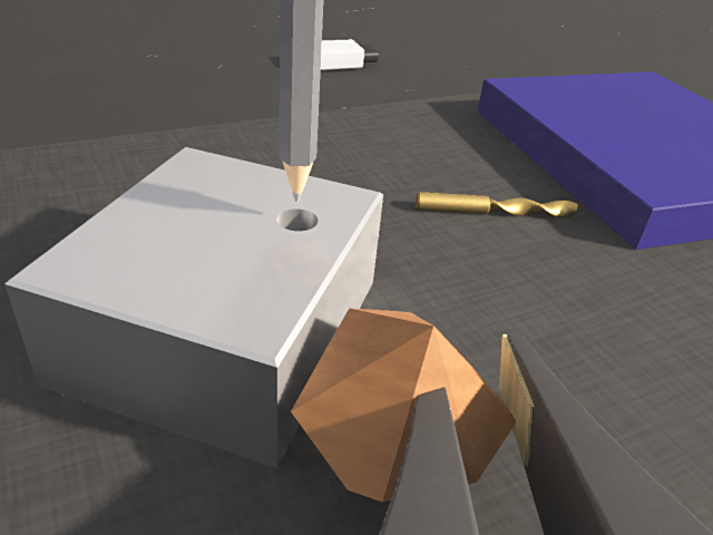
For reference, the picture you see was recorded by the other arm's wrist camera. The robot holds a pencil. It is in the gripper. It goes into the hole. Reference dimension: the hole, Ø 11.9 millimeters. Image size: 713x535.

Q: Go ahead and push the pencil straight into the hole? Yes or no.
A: Yes. It's lined up and straight, so slide it straight in.

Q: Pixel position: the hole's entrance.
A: [297, 219]

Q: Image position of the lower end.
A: [296, 200]

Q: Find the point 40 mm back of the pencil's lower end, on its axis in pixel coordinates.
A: [300, 59]

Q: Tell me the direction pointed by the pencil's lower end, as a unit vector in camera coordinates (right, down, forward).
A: [-0.08, 0.80, 0.60]

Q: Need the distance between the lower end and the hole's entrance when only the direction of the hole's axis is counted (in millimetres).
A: 6.2 mm

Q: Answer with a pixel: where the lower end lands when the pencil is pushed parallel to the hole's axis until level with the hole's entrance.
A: [296, 219]
